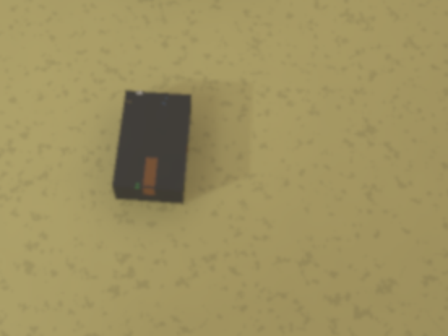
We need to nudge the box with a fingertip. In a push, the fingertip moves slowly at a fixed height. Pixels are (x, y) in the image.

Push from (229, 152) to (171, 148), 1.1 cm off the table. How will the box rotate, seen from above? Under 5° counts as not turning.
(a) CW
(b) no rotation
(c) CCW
b
